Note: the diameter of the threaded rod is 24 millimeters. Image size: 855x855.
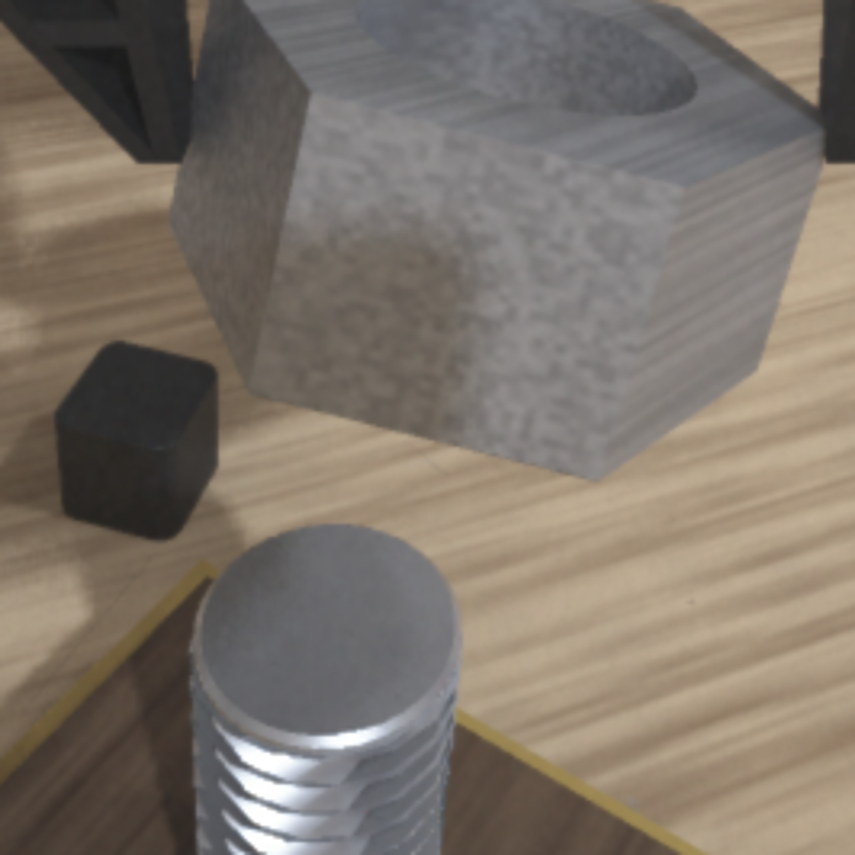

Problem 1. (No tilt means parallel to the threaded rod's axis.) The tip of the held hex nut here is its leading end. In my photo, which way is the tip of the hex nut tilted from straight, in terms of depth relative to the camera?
Toward the camera

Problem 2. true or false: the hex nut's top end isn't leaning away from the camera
false

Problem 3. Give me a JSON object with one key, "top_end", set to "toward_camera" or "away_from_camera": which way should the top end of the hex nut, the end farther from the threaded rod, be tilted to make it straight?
{"top_end": "toward_camera"}

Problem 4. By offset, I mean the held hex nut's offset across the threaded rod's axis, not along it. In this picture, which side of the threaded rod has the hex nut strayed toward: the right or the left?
It has strayed toward the right.

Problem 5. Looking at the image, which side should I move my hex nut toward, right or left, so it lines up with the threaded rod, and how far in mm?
Left, 8.8 mm

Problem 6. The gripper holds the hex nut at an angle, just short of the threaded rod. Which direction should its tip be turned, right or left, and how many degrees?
Right, 9 degrees

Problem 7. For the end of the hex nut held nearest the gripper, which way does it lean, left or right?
right

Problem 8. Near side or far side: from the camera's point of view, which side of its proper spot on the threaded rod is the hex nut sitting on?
Near side
